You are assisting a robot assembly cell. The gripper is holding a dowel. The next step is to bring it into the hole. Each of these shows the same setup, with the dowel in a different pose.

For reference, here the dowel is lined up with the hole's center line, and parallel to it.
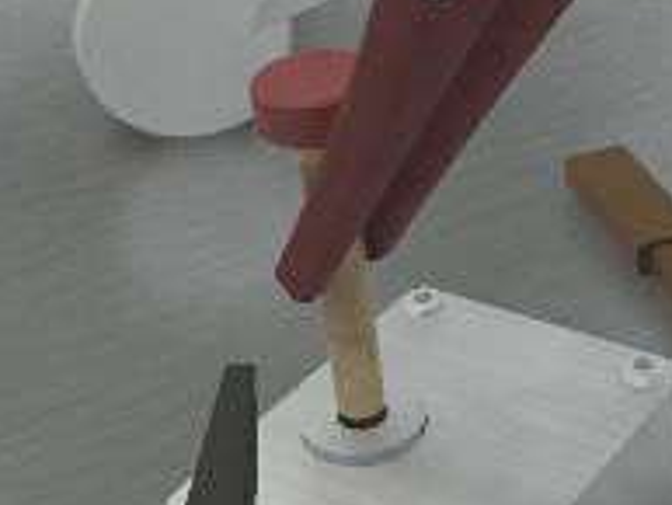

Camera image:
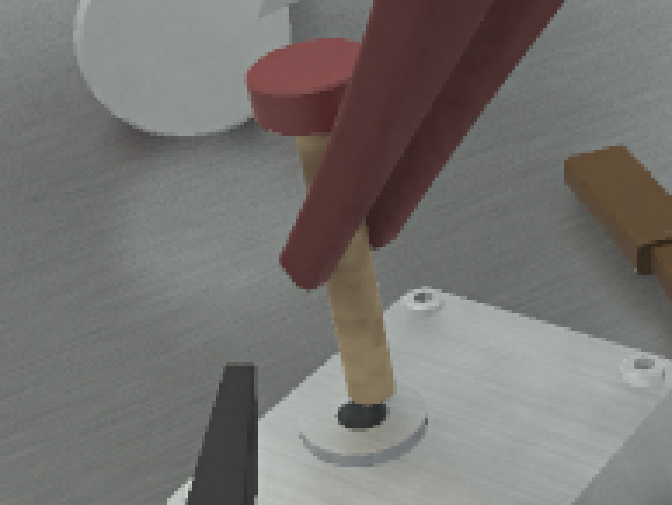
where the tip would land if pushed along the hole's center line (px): (373, 400)
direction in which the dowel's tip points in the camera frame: [0.16, 0.86, 0.49]

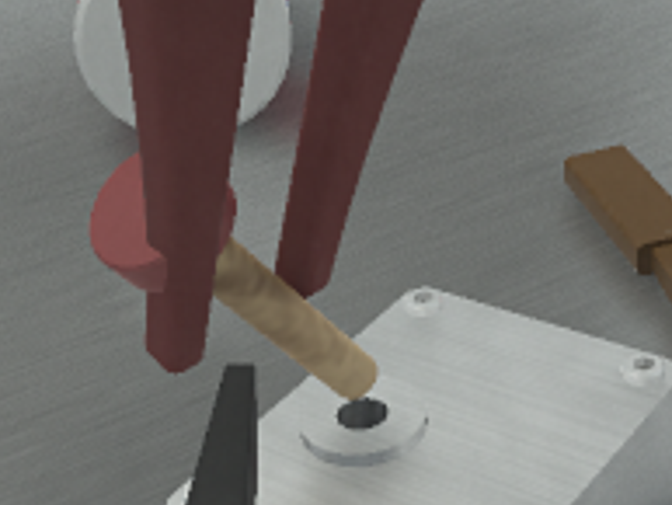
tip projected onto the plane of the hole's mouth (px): (361, 420)
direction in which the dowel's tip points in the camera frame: [0.46, 0.45, 0.77]

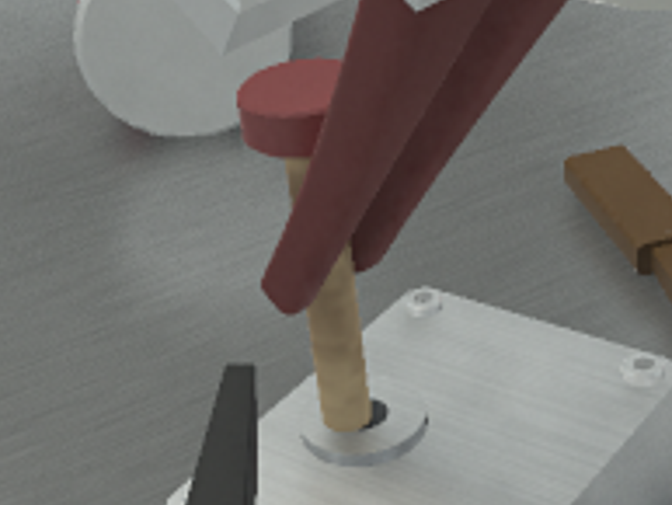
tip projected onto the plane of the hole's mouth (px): (348, 426)
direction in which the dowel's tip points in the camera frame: [0.11, 0.86, 0.50]

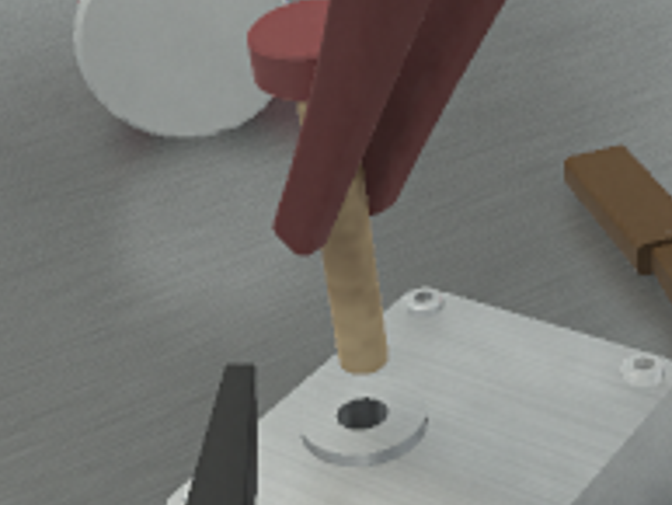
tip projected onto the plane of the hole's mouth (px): (371, 411)
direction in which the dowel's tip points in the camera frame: [0.12, 0.83, 0.55]
